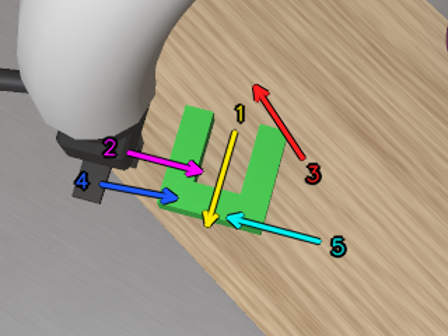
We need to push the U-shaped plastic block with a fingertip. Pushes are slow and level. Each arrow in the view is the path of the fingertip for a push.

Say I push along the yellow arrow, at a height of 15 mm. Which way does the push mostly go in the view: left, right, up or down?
down

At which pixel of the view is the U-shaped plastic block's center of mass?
(221, 176)

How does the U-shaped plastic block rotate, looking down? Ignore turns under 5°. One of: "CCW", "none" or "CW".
none
